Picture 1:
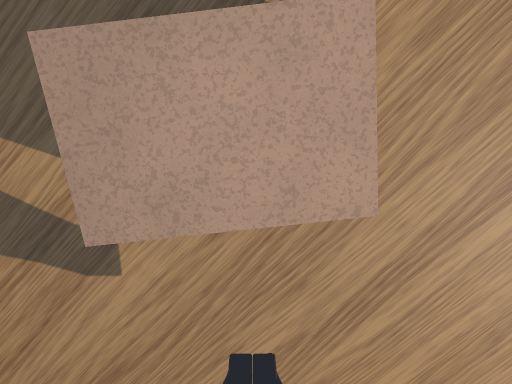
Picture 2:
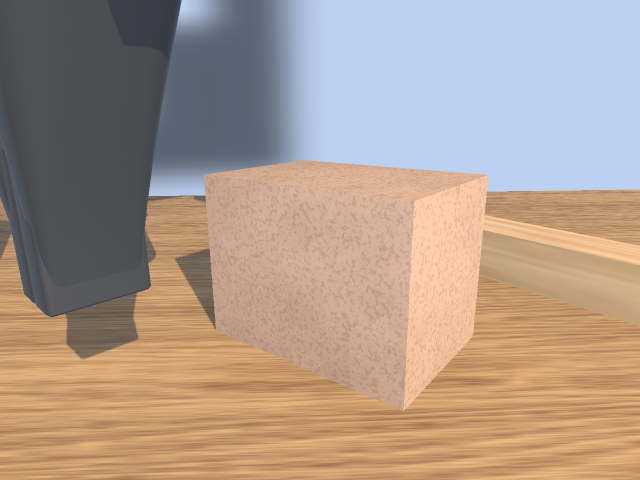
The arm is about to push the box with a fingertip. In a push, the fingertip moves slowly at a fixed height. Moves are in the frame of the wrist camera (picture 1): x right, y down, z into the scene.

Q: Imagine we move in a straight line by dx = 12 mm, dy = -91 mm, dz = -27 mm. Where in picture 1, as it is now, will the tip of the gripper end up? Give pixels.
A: [293, 100]

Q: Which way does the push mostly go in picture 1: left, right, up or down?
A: up

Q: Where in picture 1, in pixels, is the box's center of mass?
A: [224, 119]

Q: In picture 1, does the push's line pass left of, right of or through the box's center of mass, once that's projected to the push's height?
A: Right of it

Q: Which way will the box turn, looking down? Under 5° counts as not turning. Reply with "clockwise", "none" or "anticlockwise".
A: anticlockwise
